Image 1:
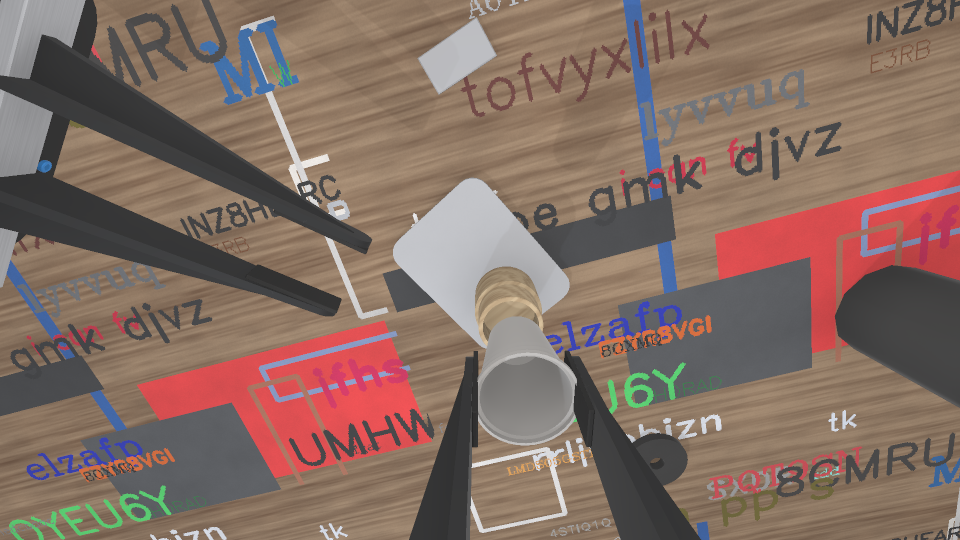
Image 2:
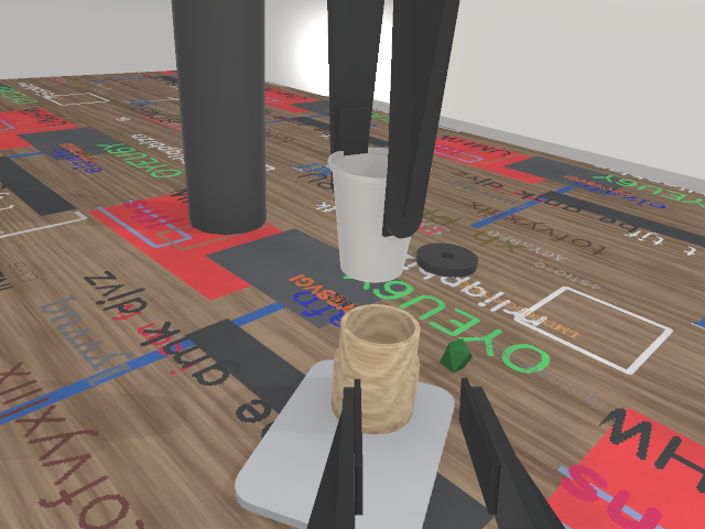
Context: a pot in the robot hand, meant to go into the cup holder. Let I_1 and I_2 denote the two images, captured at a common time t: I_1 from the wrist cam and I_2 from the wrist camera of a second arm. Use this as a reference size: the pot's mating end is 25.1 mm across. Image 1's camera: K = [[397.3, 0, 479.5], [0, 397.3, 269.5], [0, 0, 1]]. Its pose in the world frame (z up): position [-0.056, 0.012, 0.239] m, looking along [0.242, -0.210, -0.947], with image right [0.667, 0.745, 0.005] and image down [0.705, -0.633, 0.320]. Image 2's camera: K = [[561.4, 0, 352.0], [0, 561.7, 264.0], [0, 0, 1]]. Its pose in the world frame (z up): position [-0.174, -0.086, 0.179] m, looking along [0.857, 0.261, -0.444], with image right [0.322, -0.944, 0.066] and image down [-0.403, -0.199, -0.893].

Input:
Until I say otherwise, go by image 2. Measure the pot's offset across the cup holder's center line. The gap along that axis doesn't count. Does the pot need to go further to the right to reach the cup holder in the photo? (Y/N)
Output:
Y
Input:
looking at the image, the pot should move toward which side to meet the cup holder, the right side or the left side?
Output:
the right side
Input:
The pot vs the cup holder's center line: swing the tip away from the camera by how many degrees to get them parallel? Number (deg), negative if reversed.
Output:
-1
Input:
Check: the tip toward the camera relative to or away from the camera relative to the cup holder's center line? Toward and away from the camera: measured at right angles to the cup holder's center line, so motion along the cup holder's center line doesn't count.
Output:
Toward
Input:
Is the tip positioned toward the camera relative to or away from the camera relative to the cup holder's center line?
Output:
Toward
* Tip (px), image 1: [516, 341]
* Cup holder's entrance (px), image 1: [510, 327]
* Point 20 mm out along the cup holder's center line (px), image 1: [514, 346]
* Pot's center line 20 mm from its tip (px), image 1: [520, 364]
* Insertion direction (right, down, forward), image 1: [-0.01, -0.32, 0.95]
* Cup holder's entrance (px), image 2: [380, 324]
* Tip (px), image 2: [371, 267]
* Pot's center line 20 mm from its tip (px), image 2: [375, 221]
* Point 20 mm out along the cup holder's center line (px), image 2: [384, 283]
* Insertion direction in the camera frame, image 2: [-0.07, 0.89, 0.44]
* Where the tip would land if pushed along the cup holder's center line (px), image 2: [366, 328]
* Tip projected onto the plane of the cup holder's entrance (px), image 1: [511, 314]
